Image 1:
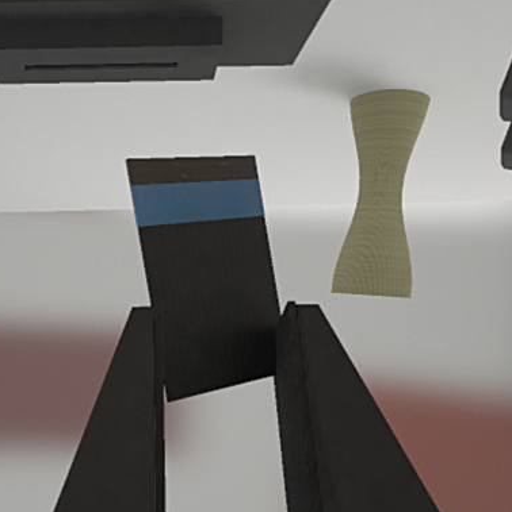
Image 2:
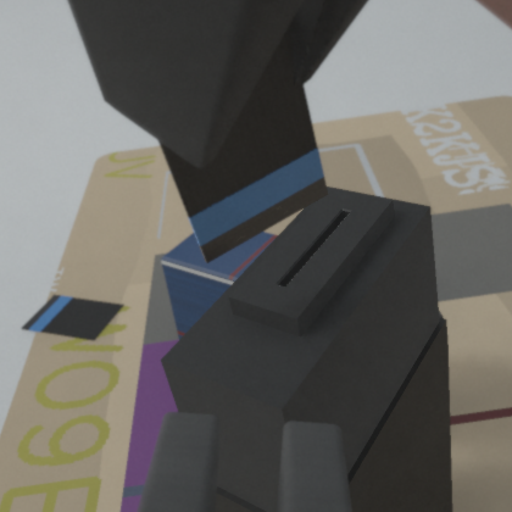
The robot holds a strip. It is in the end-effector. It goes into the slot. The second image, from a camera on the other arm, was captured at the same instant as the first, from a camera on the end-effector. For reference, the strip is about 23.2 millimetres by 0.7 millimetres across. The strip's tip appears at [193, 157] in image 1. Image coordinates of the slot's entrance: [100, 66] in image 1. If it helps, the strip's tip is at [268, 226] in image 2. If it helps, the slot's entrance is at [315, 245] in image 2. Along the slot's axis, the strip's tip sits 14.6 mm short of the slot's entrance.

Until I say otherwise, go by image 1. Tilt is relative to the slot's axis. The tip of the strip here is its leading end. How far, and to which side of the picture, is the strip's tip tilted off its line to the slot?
9° to the left

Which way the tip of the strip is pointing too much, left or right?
It points too much to the left.

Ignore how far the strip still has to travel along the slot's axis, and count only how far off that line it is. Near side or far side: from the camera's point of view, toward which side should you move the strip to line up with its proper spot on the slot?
Far side

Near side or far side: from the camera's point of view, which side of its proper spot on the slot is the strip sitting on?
Near side

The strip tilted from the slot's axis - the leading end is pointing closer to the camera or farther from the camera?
Farther

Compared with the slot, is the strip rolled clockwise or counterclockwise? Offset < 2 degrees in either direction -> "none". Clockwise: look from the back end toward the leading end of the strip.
Clockwise

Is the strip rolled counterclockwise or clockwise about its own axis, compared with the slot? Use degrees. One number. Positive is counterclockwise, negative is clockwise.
-28

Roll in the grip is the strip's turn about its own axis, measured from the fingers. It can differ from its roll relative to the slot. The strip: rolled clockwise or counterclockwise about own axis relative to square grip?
Clockwise

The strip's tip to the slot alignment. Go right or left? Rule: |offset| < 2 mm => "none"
Left

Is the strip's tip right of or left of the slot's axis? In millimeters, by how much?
14 mm right

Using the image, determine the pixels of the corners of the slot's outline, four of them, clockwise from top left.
[22, 66], [177, 63], [177, 67], [24, 69]

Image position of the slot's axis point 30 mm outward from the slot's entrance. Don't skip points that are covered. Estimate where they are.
[104, 259]

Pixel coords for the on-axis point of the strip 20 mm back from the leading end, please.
[215, 284]

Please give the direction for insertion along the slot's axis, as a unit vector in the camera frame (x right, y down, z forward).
[-0.02, -1.00, -0.08]

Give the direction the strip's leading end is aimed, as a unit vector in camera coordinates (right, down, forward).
[-0.17, -0.99, -0.02]

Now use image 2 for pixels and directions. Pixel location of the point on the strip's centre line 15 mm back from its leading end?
[247, 156]

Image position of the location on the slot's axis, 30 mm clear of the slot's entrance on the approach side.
[290, 101]

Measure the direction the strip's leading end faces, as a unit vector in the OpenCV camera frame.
[0.22, 0.76, 0.61]

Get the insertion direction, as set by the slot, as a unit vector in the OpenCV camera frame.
[0.18, 0.85, 0.49]

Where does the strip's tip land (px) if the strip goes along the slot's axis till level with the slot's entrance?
[282, 295]

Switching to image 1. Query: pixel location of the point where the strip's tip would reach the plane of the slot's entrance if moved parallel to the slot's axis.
[192, 60]
